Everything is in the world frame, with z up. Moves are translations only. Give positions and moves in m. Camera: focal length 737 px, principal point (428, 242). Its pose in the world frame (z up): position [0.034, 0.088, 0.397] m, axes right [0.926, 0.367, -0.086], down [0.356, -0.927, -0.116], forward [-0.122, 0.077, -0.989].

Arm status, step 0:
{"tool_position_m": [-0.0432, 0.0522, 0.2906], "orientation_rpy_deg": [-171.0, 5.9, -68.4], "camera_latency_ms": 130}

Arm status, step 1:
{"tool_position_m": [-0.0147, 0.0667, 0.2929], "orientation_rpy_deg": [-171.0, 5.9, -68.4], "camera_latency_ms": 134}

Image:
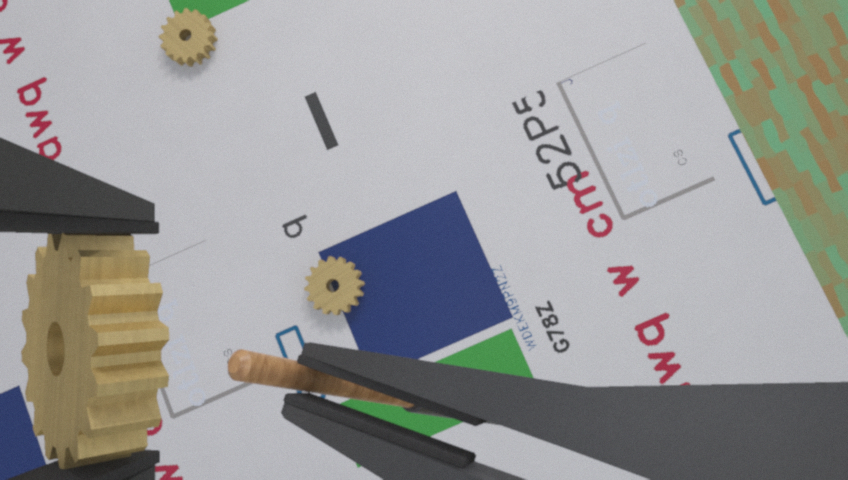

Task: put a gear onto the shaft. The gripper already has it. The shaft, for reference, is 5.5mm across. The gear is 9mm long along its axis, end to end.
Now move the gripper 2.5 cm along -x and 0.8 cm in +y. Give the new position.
[-0.0397, 0.0747, 0.2929]

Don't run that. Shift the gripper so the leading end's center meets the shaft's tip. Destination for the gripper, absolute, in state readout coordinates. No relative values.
[-0.0051, 0.0663, 0.2712]
